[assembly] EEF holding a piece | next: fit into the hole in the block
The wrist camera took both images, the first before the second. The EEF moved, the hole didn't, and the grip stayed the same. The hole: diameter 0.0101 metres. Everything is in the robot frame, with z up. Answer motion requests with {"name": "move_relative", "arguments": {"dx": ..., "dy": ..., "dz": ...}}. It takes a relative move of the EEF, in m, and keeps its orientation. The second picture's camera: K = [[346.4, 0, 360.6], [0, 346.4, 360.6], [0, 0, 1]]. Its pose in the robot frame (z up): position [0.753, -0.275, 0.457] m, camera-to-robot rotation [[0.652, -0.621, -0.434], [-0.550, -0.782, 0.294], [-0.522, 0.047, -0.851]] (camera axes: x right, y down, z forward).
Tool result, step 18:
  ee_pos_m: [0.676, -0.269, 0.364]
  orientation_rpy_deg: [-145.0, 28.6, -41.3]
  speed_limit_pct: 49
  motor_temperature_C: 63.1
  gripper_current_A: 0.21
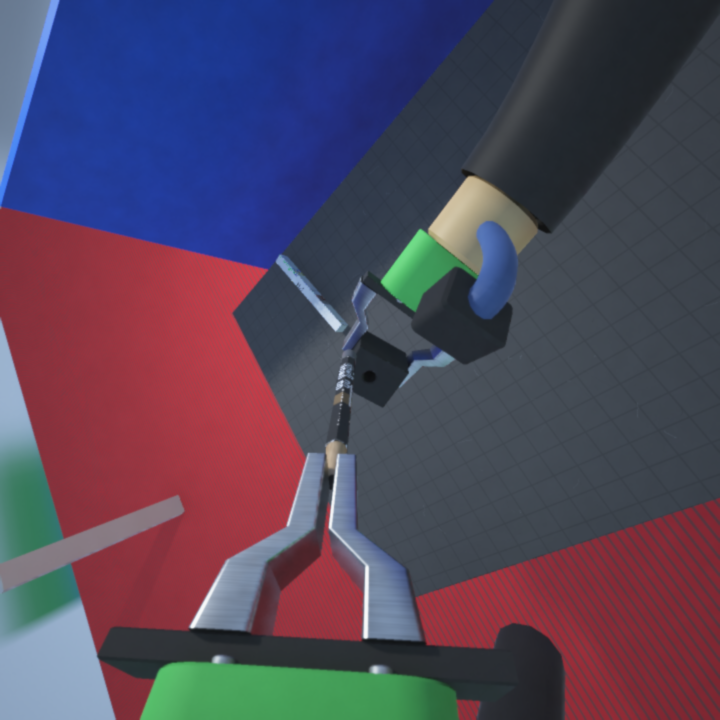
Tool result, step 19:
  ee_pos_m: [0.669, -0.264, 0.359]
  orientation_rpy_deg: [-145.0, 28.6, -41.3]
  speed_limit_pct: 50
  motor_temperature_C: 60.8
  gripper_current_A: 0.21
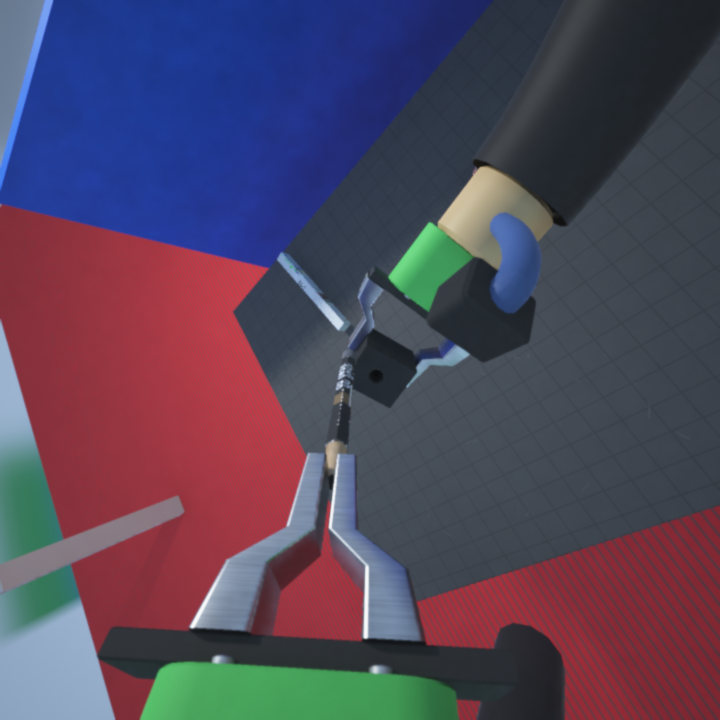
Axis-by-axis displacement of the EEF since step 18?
[-0.007, 0.005, -0.005]
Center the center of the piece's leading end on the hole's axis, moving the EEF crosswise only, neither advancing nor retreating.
{"name": "move_relative", "arguments": {"dx": -0.001, "dy": -0.021, "dz": -0.015}}
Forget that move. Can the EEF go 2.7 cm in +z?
{"name": "move_relative", "arguments": {"dx": 0.000, "dy": 0.000, "dz": 0.027}}
